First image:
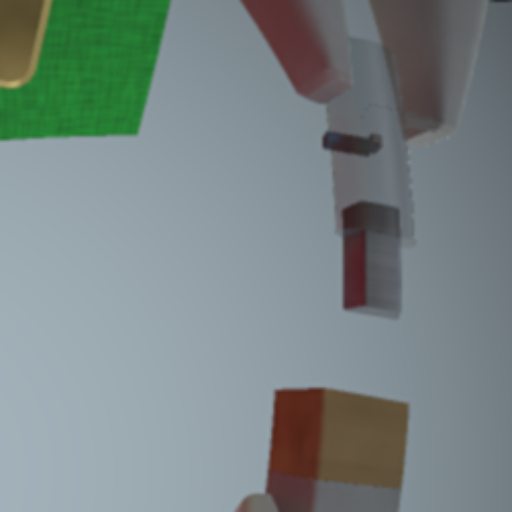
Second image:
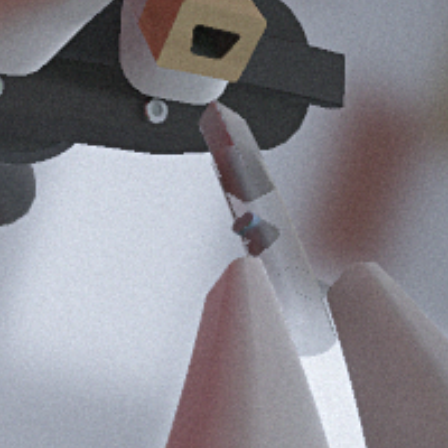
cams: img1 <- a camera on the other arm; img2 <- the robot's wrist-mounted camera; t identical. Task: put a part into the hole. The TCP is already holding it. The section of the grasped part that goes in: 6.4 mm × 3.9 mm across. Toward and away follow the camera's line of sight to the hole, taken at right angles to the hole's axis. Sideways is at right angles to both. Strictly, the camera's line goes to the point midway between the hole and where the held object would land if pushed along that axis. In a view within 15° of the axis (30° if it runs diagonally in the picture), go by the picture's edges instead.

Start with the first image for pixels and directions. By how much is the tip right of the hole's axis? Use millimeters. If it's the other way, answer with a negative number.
3

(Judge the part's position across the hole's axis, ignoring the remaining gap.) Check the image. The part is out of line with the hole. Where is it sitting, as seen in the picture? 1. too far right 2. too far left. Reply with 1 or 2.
1

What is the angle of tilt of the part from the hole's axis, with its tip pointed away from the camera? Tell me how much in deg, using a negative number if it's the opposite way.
0

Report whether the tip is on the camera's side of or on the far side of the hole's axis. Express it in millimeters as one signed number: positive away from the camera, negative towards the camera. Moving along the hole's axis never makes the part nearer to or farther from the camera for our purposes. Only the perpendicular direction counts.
-4

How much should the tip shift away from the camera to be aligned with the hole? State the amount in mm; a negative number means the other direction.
4

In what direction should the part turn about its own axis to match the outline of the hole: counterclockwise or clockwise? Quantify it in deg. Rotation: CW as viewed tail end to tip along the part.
20° counterclockwise
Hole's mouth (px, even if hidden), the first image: [342, 396]
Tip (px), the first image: [376, 312]
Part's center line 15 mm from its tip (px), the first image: [371, 167]
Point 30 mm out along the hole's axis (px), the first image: [332, 125]
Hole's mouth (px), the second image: [212, 43]
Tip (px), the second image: [218, 119]
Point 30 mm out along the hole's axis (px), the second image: [310, 238]
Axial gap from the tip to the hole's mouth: 8 mm
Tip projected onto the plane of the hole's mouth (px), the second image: [197, 76]
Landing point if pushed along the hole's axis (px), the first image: [373, 396]

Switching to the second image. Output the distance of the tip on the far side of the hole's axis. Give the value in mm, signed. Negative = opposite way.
4

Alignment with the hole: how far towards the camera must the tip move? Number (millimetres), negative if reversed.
4
